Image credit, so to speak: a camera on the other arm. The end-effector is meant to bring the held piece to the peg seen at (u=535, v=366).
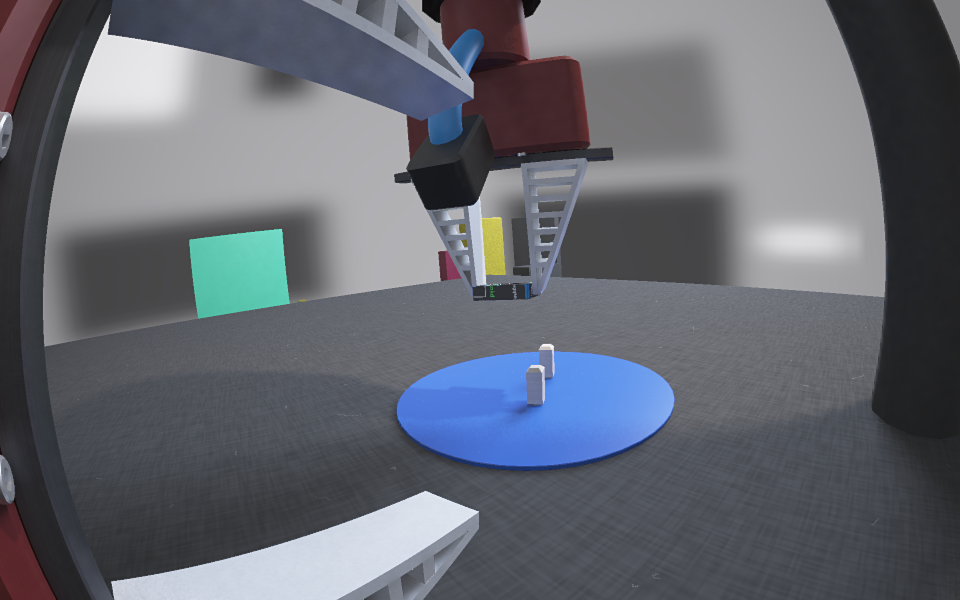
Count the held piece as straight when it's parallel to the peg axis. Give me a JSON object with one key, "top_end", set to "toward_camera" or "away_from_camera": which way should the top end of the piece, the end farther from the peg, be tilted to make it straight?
{"top_end": "toward_camera"}

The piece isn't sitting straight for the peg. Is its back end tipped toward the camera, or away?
Away

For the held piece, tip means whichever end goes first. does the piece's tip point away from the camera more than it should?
no

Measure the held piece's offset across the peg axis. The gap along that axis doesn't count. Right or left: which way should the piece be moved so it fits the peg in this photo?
right

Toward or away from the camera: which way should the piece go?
Toward the camera

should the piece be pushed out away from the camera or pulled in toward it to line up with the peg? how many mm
pulled in toward the camera, 9 mm
